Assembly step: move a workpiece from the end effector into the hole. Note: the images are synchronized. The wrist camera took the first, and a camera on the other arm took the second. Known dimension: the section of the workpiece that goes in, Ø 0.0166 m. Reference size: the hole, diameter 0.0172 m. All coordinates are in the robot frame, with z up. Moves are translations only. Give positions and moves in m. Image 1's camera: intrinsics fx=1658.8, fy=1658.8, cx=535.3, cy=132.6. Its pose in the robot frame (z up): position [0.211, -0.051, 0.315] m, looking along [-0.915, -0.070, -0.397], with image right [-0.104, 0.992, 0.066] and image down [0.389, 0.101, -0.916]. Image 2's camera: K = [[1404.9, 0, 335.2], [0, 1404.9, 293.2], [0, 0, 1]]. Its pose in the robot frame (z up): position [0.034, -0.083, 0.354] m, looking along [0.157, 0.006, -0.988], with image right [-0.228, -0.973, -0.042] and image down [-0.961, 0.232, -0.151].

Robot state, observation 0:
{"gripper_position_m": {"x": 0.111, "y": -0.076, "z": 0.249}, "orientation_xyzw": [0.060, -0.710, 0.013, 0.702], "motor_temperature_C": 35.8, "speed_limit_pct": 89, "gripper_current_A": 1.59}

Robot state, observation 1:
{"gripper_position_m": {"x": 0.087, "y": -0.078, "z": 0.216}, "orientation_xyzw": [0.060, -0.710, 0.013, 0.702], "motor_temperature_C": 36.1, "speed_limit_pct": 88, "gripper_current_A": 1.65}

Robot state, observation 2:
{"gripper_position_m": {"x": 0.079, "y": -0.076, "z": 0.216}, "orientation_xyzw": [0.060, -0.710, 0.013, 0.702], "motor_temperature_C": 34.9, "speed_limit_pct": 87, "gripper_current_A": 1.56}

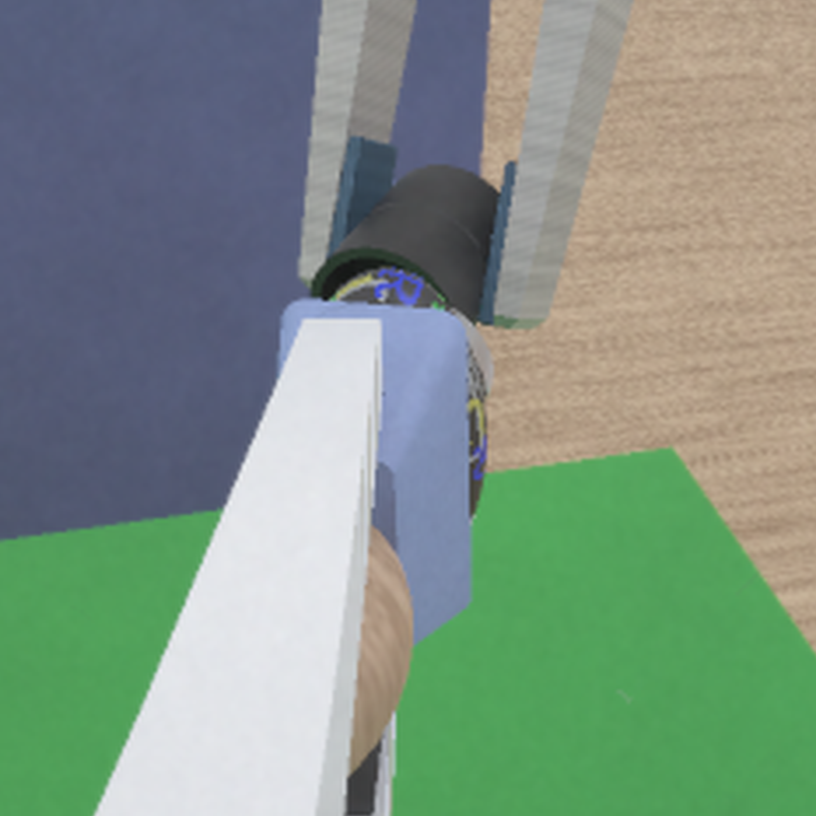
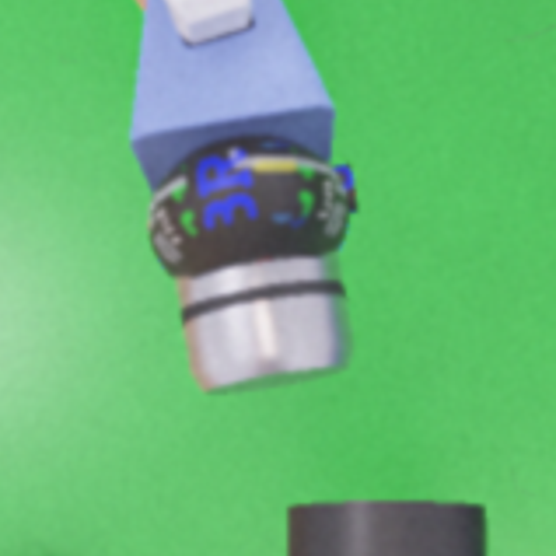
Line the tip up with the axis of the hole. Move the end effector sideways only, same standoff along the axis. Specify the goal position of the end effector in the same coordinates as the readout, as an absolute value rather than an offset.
{"x": 0.076, "y": -0.086, "z": 0.211}
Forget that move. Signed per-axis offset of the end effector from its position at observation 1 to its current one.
{"x": -0.008, "y": 0.002, "z": 0.000}
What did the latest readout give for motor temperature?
34.9 C
